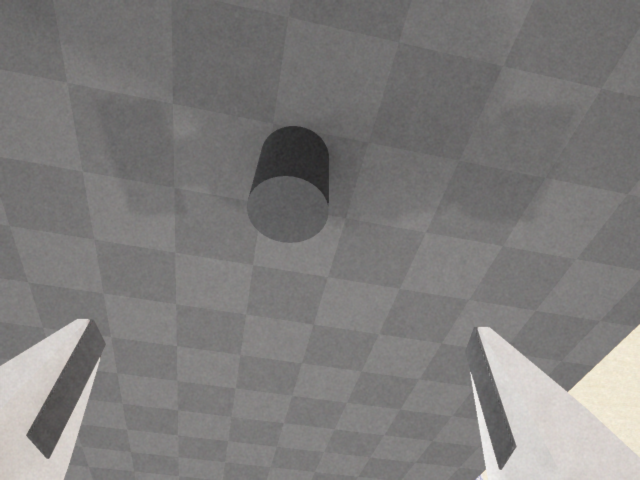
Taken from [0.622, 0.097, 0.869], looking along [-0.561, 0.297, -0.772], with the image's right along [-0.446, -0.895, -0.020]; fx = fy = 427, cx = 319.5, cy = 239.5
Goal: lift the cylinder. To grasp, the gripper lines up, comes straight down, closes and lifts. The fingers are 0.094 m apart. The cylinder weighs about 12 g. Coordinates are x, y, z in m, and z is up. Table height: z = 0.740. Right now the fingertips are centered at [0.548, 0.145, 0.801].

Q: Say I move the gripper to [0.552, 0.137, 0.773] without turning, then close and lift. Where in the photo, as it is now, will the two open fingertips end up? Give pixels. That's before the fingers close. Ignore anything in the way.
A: [149, 241] and [470, 246]

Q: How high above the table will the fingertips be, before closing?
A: 0.033 m

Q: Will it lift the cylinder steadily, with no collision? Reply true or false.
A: false

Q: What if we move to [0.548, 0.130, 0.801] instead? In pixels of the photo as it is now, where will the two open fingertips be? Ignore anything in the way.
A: [147, 314] and [533, 322]

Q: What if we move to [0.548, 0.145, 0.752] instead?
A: [158, 217] and [433, 222]
